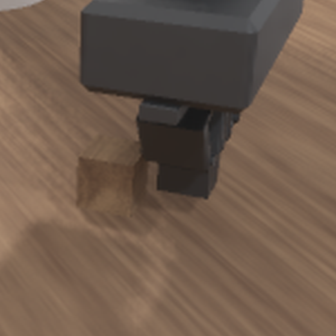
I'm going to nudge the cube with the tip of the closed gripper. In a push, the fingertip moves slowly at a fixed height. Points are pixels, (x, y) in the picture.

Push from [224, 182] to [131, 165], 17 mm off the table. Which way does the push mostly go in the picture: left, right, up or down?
left

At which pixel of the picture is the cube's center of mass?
[113, 175]

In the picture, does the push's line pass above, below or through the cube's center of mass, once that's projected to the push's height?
Through it

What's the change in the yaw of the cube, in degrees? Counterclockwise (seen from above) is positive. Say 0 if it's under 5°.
0
